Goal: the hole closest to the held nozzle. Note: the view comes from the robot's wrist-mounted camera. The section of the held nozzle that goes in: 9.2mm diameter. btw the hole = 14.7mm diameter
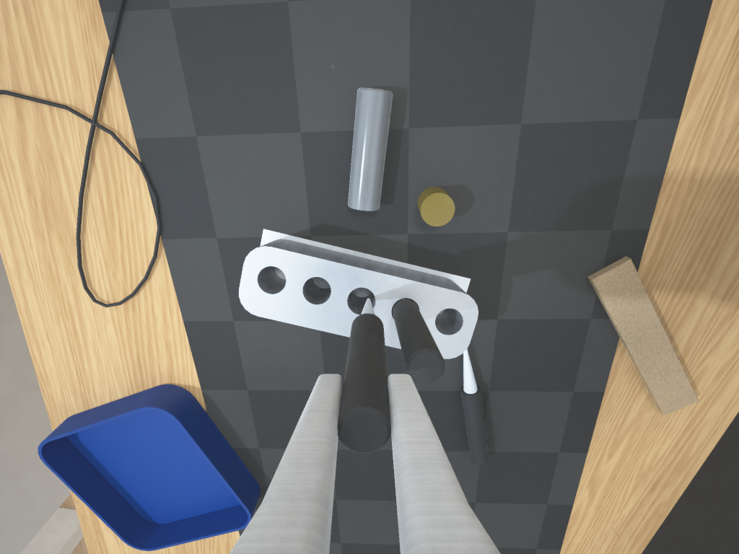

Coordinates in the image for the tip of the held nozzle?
[368, 300]

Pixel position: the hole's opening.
[361, 301]

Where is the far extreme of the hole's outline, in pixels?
[361, 314]

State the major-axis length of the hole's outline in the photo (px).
28

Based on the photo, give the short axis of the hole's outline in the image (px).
27

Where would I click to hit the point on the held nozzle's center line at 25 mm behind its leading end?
[367, 317]

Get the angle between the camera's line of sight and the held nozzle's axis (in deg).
18.3

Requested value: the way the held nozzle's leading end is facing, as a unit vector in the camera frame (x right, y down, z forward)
[0.02, -0.26, 0.96]

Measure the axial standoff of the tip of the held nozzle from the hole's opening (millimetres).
1

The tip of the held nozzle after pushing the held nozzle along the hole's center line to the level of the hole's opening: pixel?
[368, 299]

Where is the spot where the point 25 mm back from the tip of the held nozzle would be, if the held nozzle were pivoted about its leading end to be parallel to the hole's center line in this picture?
[369, 314]

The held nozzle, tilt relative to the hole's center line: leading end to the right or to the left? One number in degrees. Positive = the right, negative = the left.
1.1

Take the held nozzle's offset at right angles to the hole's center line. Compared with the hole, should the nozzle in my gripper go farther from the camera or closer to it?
It should go farther from the camera.

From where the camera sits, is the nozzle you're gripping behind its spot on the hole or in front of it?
In front

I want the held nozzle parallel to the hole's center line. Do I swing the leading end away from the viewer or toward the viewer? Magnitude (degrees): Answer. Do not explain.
3.3 degrees away
